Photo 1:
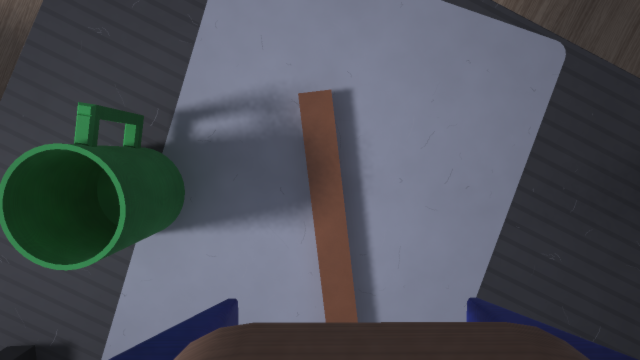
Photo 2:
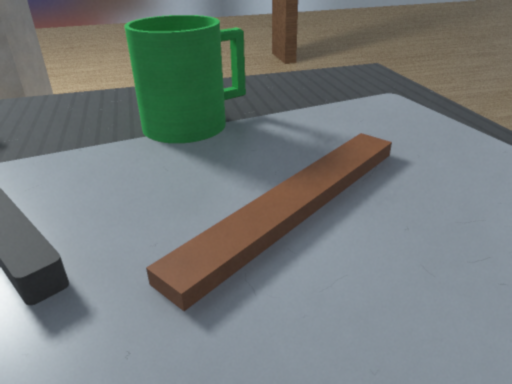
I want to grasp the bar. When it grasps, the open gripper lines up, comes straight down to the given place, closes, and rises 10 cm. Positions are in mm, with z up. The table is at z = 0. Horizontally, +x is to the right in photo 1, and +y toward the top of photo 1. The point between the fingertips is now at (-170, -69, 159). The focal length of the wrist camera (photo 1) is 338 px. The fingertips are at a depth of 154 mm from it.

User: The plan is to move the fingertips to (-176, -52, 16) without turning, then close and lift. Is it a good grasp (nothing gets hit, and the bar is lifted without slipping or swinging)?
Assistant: No
